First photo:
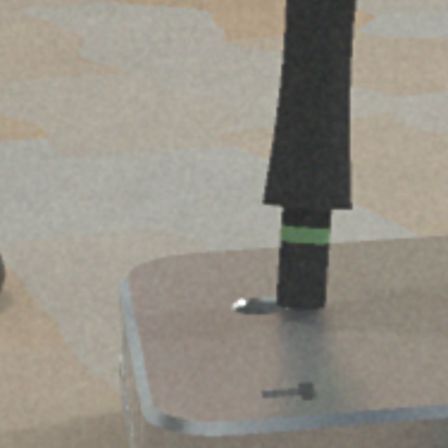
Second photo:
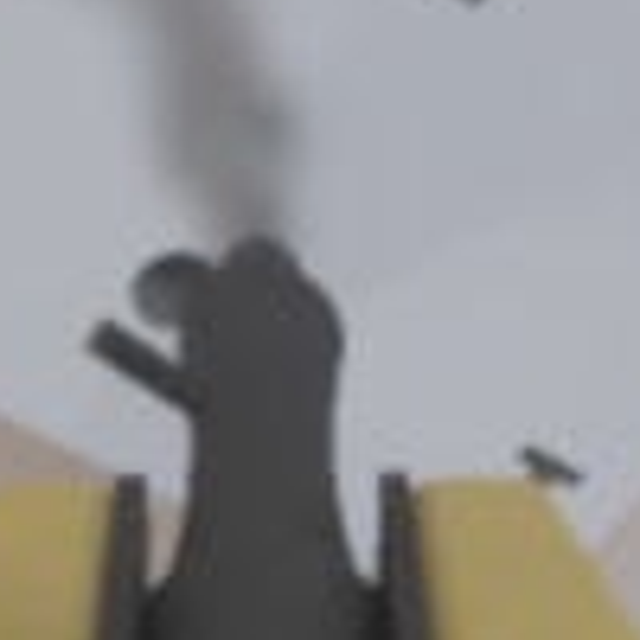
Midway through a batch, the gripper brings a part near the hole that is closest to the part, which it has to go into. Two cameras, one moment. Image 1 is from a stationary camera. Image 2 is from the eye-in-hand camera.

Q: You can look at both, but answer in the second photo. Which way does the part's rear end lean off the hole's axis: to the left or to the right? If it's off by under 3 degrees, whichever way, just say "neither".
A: Left
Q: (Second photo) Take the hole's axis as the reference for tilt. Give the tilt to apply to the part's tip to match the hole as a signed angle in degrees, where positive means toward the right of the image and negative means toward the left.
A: -4°
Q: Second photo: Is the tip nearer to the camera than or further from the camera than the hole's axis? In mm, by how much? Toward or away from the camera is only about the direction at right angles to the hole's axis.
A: 0.8 mm nearer
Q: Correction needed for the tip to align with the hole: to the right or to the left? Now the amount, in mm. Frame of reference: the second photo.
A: 5.9 mm left
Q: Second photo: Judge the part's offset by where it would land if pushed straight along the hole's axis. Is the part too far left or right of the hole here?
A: right
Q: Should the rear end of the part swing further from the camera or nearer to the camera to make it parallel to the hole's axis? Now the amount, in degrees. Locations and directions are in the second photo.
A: 13 degrees further
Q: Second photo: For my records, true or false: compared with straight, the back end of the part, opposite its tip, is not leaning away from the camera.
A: True
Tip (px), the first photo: [300, 306]
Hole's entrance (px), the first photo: [260, 306]
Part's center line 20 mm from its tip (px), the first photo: [311, 145]
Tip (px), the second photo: [260, 277]
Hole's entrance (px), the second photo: [178, 293]
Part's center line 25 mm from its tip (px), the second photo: [261, 419]
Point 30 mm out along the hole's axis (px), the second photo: [209, 563]
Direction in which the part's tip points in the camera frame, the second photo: [-0.03, -0.36, 0.93]
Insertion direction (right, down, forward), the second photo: [-0.11, -0.55, 0.83]
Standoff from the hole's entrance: 0.8 mm
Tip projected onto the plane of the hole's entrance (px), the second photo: [259, 271]
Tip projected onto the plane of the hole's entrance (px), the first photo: [300, 312]
